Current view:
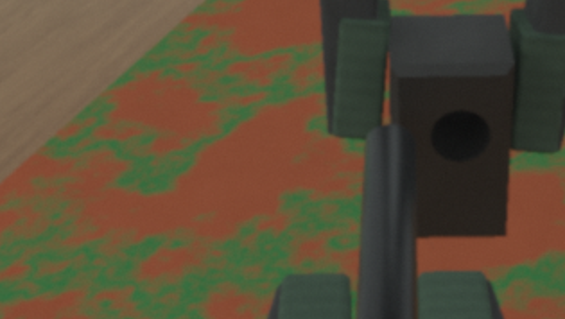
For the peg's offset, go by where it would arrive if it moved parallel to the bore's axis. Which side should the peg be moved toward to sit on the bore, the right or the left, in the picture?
right
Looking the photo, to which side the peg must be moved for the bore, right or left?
Right
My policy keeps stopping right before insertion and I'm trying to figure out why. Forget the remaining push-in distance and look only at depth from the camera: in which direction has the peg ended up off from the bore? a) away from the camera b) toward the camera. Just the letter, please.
b
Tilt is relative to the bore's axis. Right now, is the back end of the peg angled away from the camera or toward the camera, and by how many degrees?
Away from the camera, 2.9 degrees
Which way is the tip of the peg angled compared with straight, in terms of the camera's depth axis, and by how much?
Toward the camera, 2.9°
